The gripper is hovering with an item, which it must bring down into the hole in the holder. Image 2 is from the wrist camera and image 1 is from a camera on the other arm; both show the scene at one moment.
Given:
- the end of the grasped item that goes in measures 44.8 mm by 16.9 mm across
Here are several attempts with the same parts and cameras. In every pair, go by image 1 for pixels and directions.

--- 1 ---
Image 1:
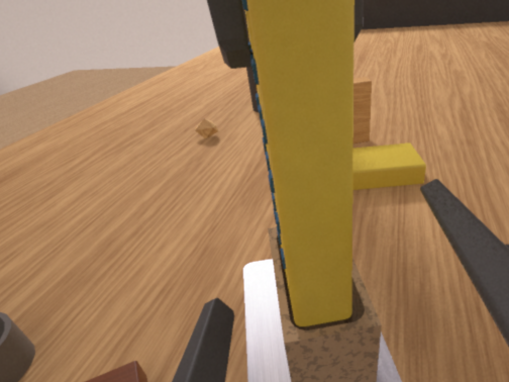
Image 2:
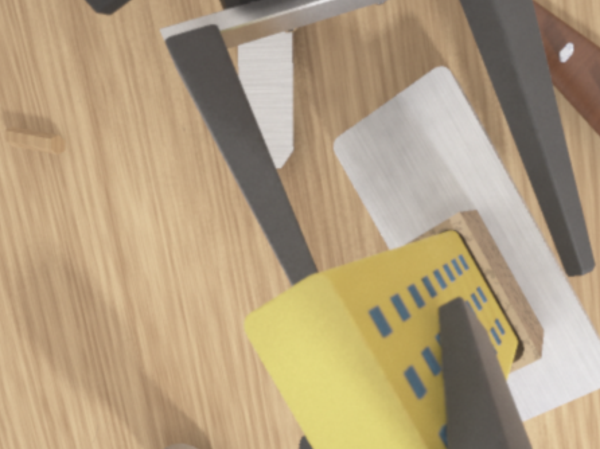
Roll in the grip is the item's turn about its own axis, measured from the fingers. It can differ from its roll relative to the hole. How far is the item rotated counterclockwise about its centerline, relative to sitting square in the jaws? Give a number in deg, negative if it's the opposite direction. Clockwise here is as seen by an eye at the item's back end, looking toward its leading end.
0

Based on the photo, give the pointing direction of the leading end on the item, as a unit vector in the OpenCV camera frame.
[0.08, 0.79, 0.61]

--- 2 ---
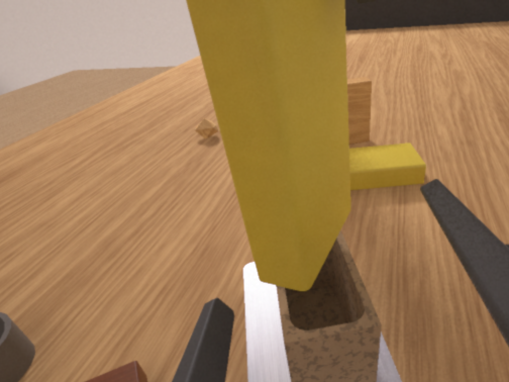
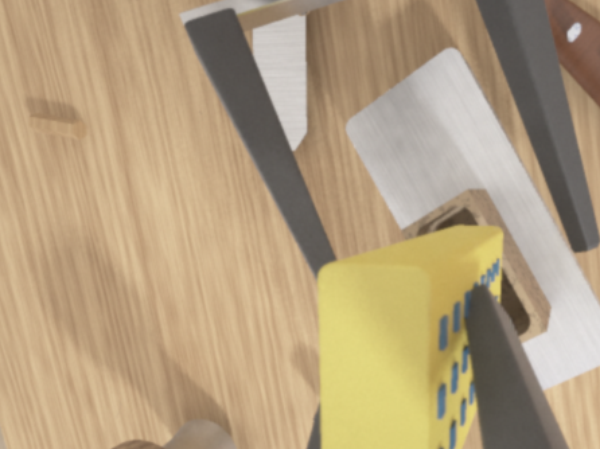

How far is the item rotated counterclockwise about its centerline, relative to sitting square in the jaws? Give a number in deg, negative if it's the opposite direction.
-31

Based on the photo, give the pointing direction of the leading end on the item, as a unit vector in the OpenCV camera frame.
[0.11, 0.78, 0.62]

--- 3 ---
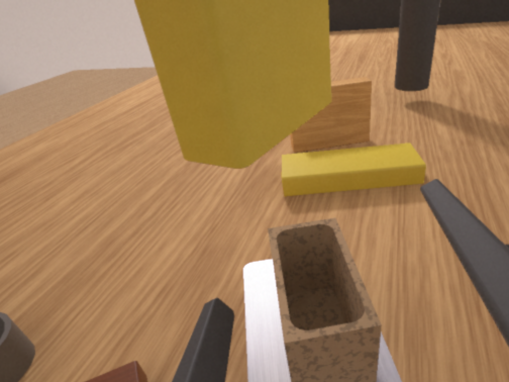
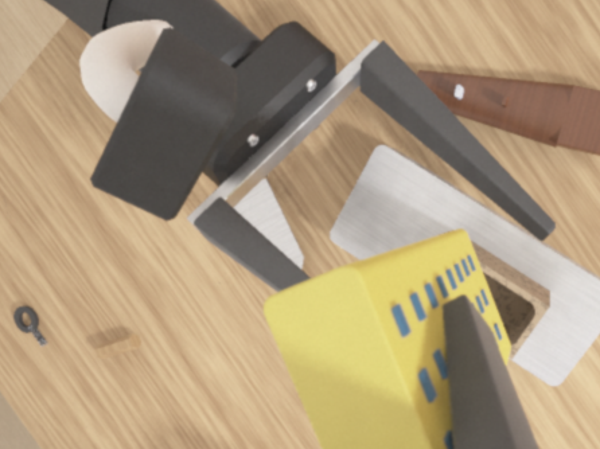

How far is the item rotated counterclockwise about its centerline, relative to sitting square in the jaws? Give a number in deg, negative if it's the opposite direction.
-8

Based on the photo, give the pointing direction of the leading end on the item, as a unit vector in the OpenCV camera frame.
[0.09, 0.79, 0.61]

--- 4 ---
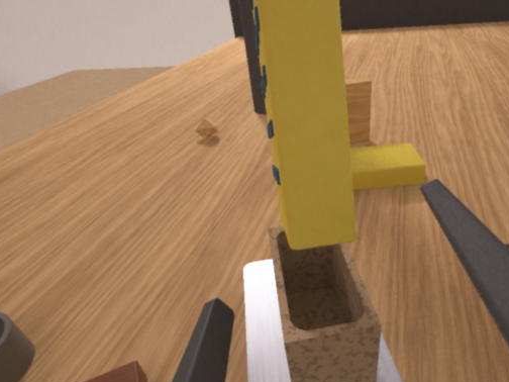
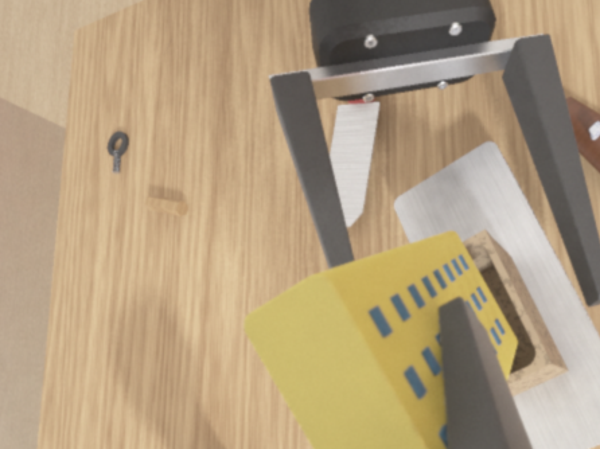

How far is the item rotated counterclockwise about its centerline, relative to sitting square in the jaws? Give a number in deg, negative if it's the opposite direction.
0

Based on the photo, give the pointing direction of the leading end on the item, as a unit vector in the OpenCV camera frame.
[0.11, 0.96, 0.27]
